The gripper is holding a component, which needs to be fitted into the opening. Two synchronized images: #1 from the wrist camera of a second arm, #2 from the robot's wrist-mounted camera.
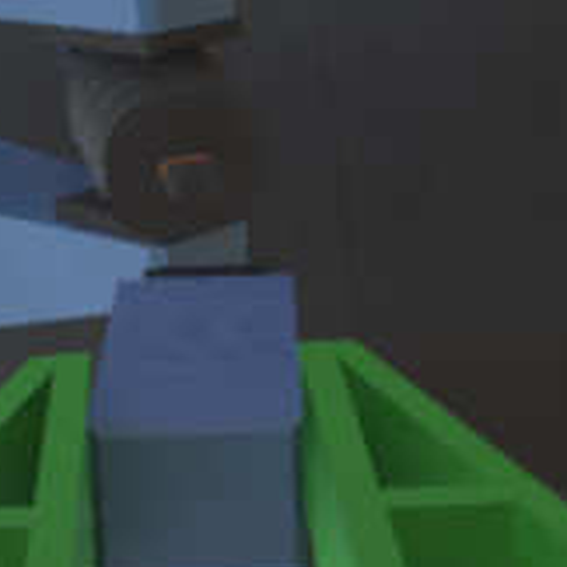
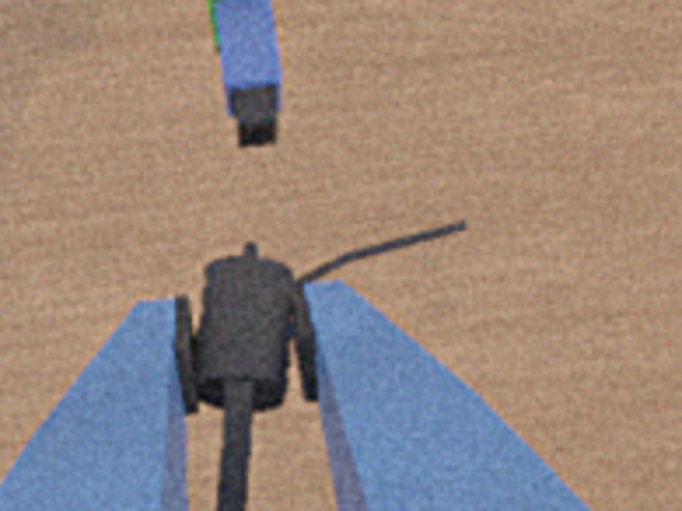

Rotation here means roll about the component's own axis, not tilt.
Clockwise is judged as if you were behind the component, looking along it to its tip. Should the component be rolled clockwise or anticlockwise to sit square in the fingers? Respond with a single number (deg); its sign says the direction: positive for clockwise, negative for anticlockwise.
-1.7
